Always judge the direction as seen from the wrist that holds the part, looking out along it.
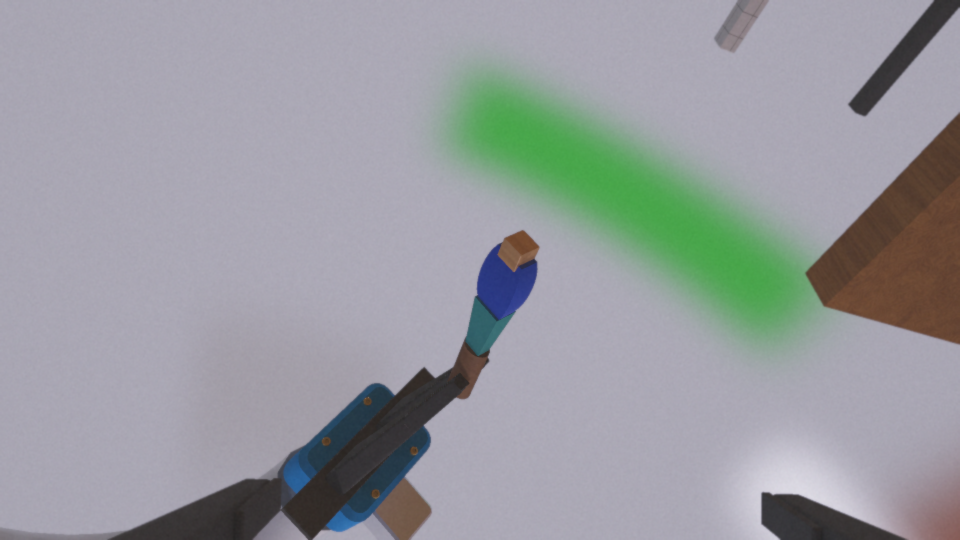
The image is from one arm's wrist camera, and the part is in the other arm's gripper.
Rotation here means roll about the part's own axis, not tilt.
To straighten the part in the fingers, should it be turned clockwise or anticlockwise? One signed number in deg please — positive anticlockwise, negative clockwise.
-16

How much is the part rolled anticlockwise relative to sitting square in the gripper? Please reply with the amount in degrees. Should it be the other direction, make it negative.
16
